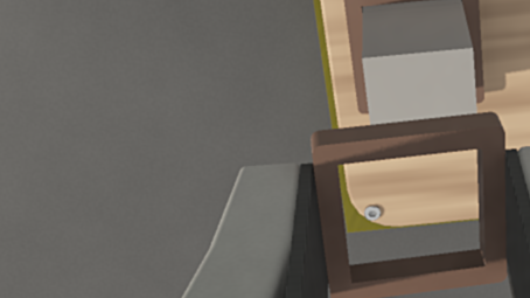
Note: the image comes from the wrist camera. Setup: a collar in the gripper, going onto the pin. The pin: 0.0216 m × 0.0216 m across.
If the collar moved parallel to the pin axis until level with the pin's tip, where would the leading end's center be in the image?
(403, 93)
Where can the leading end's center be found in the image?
(410, 200)
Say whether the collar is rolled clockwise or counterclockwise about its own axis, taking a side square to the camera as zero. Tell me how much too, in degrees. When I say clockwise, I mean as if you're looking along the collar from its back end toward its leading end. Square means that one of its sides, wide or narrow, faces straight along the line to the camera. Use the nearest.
Clockwise, 8°
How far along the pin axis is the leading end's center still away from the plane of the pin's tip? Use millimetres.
43 mm
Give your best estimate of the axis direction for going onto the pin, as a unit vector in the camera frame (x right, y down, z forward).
[-0.07, -0.51, 0.86]
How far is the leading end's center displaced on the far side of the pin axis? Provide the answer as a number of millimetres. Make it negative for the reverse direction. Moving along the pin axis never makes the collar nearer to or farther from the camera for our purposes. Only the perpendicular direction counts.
-3
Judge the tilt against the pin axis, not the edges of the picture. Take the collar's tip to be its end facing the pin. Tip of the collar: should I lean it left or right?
Right.
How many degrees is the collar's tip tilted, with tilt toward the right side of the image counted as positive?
-5°
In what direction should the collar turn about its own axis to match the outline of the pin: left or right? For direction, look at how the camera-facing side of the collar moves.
Left
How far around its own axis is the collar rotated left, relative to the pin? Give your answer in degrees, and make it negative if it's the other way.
-2
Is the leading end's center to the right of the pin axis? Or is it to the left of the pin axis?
Left
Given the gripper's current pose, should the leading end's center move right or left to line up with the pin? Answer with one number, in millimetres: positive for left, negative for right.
-4
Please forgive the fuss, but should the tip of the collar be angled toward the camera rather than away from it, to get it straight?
No
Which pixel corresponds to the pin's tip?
(422, 103)
